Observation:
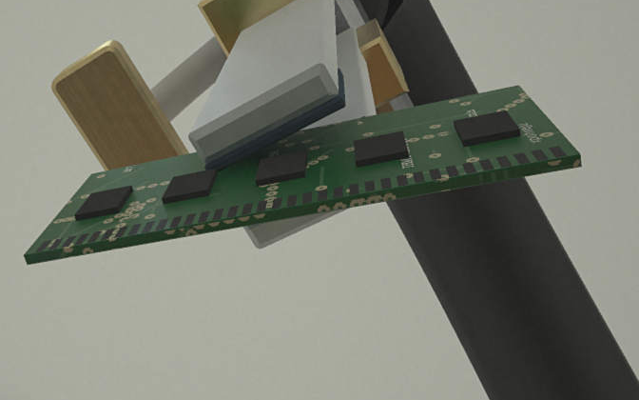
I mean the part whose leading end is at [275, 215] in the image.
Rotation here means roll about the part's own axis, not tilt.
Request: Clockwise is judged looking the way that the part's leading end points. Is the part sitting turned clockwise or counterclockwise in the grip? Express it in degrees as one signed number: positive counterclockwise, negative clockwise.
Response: 16
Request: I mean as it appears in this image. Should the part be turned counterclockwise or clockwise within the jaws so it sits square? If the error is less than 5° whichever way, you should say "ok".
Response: Counterclockwise
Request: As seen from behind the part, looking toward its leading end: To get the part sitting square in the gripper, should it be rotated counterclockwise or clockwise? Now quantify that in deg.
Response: 16° clockwise
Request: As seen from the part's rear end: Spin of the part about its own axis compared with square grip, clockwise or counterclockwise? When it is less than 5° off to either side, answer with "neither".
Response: Counterclockwise
